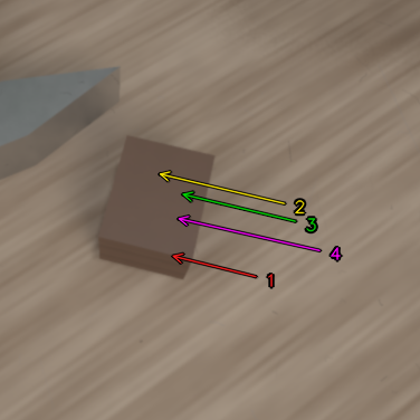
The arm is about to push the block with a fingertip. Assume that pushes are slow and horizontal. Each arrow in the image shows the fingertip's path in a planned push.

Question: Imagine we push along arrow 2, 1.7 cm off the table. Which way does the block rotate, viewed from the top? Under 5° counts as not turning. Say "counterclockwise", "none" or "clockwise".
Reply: counterclockwise
